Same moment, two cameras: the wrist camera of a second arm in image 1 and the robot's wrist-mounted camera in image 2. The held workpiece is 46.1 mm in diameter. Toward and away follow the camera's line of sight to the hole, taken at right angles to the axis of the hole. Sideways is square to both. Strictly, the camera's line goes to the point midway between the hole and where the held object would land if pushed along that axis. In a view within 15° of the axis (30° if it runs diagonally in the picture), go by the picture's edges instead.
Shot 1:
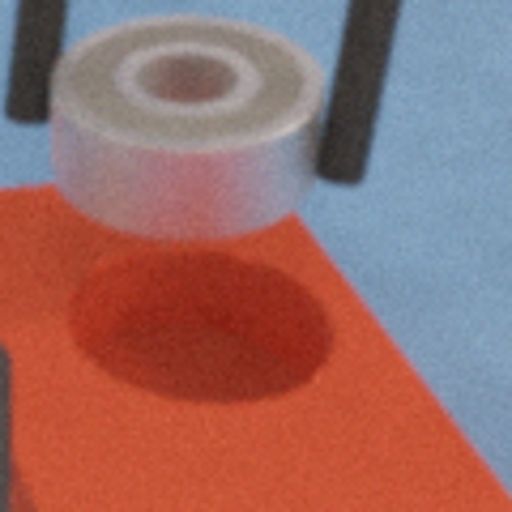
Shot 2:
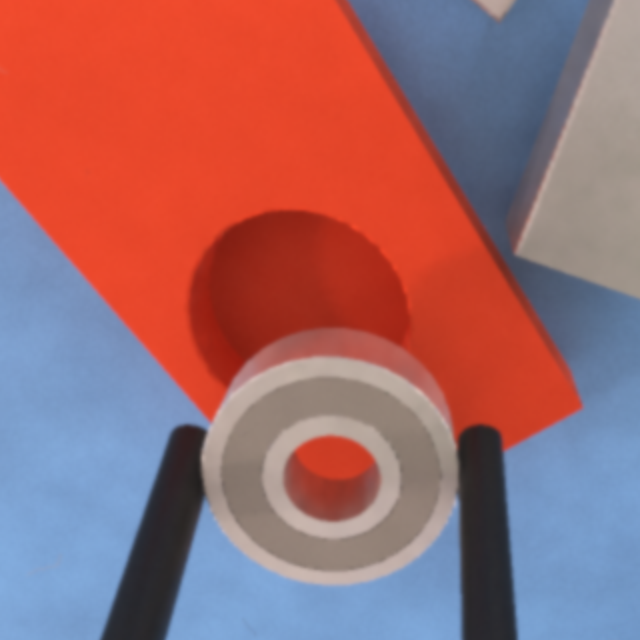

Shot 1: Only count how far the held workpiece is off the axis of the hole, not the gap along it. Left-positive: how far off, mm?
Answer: 6 mm
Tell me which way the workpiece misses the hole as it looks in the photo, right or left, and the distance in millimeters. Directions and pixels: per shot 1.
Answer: Left, 6 millimeters
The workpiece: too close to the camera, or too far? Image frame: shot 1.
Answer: Too far
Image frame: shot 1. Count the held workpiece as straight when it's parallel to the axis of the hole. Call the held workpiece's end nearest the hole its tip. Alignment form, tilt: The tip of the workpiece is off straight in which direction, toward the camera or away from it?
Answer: The tip is off straight by 3° away from the camera.
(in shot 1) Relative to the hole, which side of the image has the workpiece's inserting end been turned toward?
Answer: Right
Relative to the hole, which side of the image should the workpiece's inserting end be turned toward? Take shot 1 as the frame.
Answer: Left
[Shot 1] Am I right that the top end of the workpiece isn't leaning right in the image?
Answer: Yes
